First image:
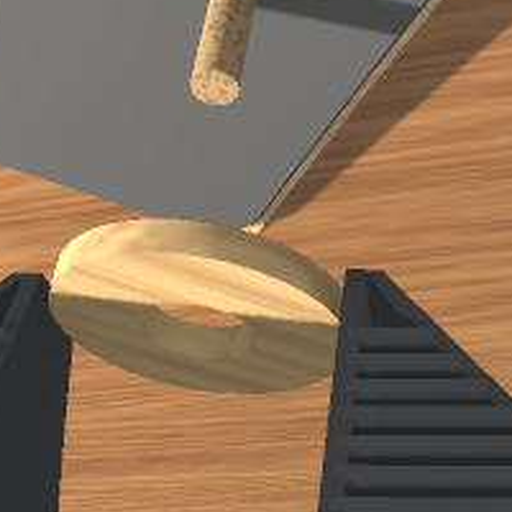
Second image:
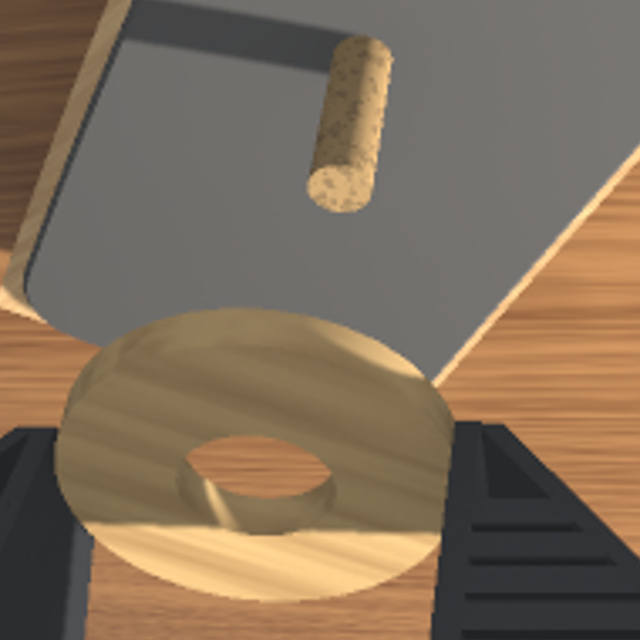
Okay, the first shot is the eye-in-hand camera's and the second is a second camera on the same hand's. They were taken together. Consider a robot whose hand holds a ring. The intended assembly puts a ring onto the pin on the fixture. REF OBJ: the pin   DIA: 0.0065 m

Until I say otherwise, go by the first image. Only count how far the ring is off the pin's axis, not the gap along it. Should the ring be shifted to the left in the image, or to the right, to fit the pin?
It should be shifted to the left.
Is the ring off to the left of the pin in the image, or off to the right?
It's off to the right.
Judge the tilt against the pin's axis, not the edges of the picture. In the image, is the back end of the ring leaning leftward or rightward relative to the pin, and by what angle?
Leftward, 2°
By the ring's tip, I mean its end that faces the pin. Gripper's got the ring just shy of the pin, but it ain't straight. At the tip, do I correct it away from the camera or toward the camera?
Away
